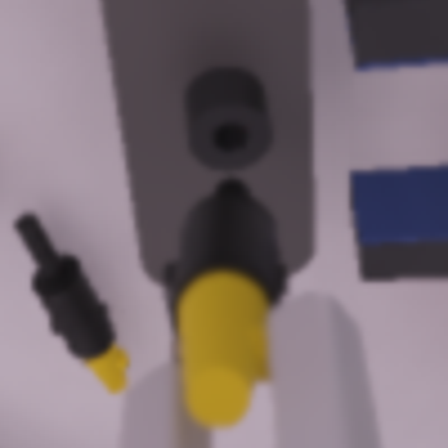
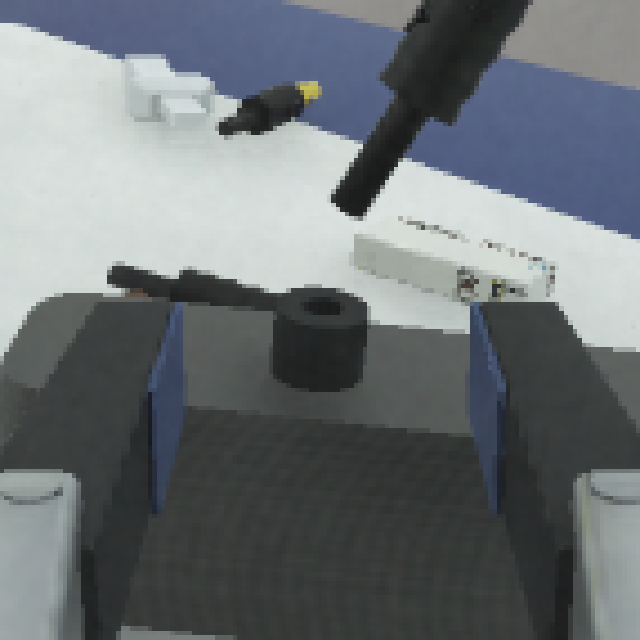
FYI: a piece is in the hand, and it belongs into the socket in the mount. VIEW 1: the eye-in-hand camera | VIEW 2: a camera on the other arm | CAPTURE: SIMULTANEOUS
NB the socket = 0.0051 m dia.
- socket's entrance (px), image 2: [322, 306]
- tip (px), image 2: [345, 209]
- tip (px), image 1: [232, 195]
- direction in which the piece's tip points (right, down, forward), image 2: [-0.53, 0.81, 0.27]
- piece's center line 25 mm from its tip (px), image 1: [227, 269]
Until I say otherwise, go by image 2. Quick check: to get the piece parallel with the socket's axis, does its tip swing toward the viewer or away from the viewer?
away
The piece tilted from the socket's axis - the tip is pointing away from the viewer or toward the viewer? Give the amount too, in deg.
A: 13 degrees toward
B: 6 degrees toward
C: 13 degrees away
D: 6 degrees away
B
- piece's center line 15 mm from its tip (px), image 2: [412, 105]
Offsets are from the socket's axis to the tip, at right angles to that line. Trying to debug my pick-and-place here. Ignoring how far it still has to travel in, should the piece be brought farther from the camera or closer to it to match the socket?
Closer
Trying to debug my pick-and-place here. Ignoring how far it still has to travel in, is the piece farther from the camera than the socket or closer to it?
Farther
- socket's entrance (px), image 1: [230, 138]
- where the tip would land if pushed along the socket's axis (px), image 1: [223, 130]
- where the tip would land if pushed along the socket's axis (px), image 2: [335, 304]
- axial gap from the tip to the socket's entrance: 12.9 mm
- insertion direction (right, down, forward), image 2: [-0.10, 0.92, 0.38]
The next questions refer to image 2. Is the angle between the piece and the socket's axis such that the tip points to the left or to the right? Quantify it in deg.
26 degrees left
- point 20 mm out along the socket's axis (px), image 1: [246, 244]
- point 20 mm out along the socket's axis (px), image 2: [339, 154]
